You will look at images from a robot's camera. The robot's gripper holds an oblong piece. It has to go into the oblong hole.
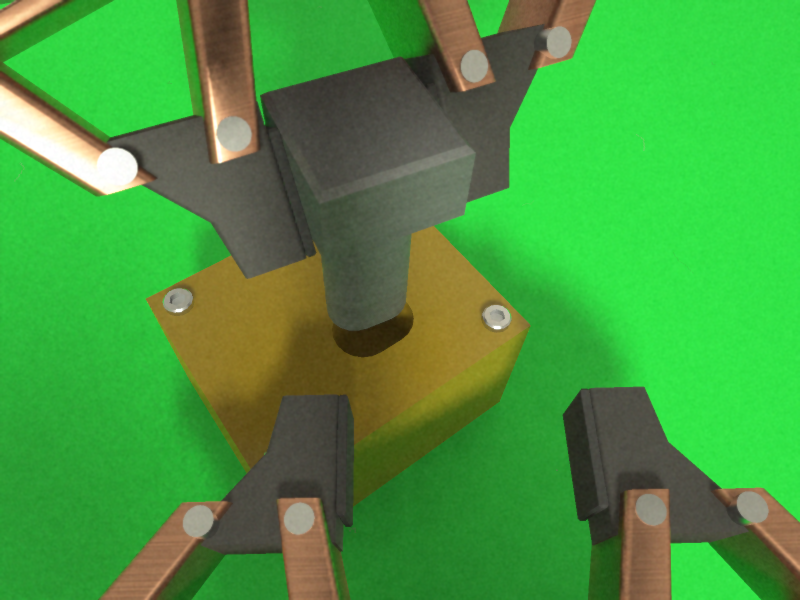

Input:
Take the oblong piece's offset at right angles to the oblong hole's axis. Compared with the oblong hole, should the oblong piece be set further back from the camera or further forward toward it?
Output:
Further back
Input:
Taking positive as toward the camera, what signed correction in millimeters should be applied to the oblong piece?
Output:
-1 mm
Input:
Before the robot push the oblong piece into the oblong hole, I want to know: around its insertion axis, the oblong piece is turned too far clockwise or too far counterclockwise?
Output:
Too far clockwise
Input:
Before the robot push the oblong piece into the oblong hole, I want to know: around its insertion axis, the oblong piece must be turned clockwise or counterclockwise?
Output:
Counterclockwise
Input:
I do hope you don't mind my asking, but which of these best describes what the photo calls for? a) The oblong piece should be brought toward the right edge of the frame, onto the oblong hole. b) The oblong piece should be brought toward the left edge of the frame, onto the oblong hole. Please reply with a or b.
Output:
a
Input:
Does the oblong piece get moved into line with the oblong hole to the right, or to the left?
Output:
right
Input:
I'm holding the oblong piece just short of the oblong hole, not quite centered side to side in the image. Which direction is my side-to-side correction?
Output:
Rightward.
